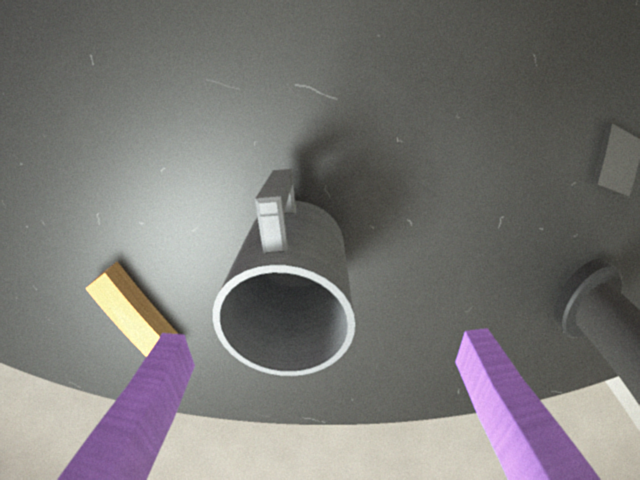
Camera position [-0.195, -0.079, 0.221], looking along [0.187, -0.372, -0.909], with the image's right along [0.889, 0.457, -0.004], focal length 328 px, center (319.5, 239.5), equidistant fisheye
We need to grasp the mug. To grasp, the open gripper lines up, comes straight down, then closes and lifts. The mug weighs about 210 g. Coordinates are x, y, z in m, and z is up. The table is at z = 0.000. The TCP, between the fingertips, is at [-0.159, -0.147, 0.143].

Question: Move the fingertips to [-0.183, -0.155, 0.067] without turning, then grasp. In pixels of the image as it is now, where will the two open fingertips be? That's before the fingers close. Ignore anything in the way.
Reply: [191, 245] and [364, 243]

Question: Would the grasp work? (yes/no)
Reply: yes

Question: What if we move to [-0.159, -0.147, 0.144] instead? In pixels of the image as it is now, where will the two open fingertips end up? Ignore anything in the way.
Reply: [189, 353] and [461, 349]

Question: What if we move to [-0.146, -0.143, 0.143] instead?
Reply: [225, 359] and [489, 348]

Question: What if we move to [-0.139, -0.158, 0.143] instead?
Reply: [232, 388] and [476, 379]

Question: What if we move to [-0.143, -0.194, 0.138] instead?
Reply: [204, 415] and [412, 417]

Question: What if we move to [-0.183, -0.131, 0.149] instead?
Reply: [125, 297] and [441, 297]

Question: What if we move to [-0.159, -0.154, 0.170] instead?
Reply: [161, 422] and [471, 421]

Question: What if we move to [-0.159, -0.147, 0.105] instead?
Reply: [217, 291] and [431, 288]

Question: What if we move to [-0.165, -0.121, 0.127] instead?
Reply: [205, 263] and [476, 258]
